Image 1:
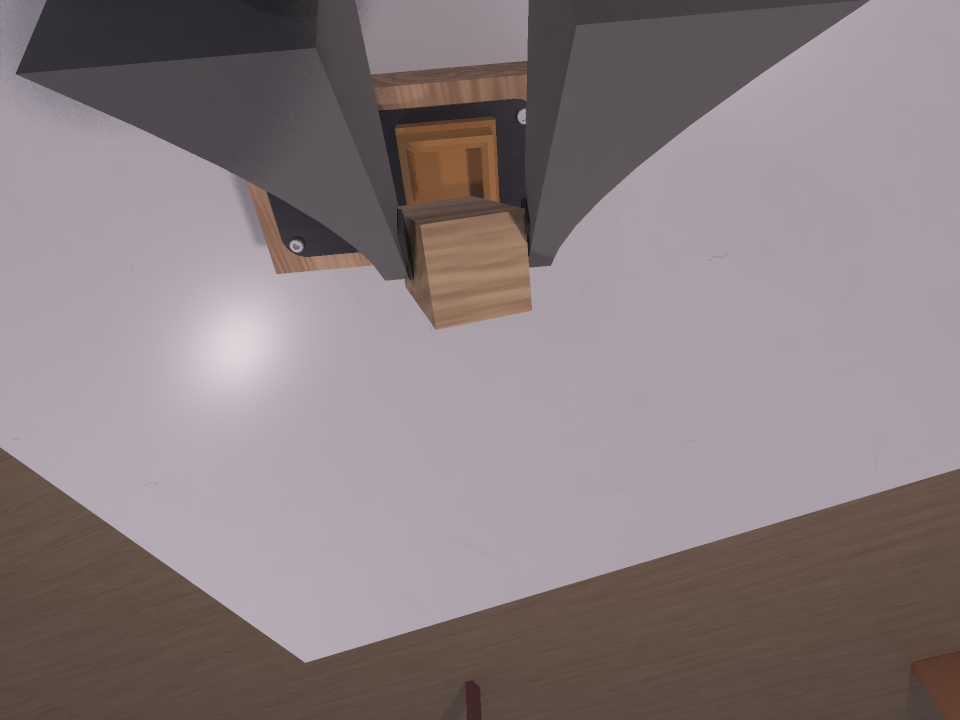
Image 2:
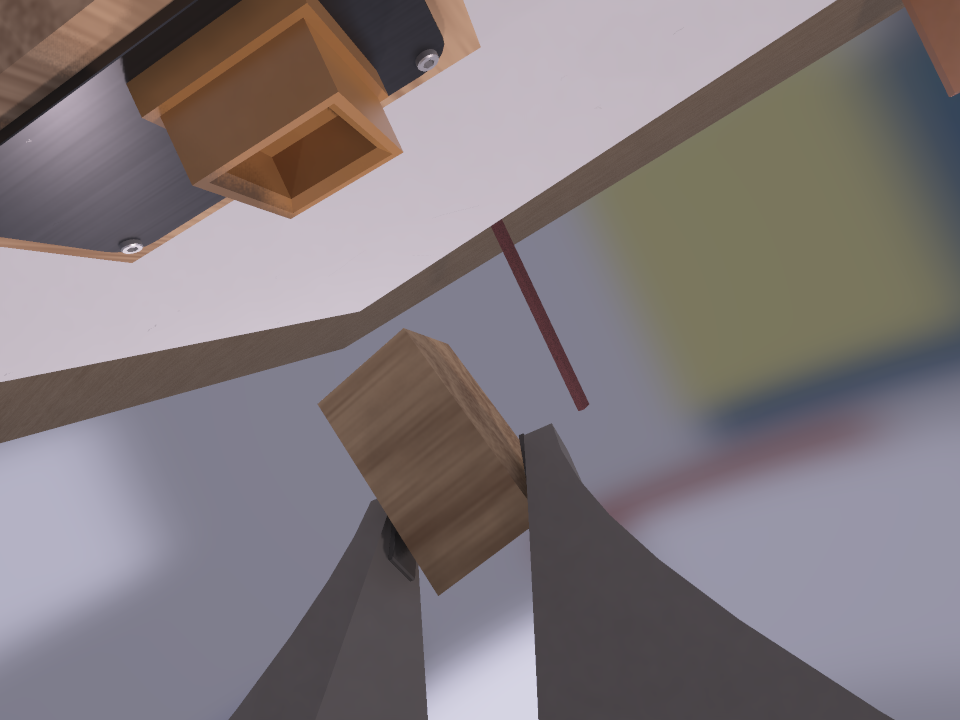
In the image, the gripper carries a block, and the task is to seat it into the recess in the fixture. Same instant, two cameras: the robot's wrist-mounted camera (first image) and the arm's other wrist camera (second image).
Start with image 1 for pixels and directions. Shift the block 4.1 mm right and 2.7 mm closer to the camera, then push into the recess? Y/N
No. Swing the block's tail end 13° left and 14° farther from the camera, pivoting on its tip. Then make that move, and guide it straight in.
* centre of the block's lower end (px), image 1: (438, 242)
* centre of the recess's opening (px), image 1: (450, 186)
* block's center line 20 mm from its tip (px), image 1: (456, 254)
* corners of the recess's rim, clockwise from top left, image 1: (412, 154), (481, 148), (486, 215), (422, 221)
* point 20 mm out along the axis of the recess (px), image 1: (451, 205)
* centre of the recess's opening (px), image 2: (310, 166)
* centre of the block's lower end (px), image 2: (388, 371)
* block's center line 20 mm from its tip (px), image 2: (444, 452)
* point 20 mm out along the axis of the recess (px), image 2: (353, 259)
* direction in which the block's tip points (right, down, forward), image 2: [-0.58, -0.77, 0.27]
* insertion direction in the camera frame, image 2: [-0.43, -0.90, 0.01]
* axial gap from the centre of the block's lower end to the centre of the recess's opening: 42.6 mm
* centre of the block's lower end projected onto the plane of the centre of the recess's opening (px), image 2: (298, 180)
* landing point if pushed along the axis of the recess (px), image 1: (439, 194)
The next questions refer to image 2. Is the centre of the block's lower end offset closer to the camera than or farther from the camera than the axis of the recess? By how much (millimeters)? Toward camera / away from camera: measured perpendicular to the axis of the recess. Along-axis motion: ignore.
3.7 mm farther
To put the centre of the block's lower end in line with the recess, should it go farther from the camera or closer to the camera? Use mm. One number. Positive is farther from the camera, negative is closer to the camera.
-3.7
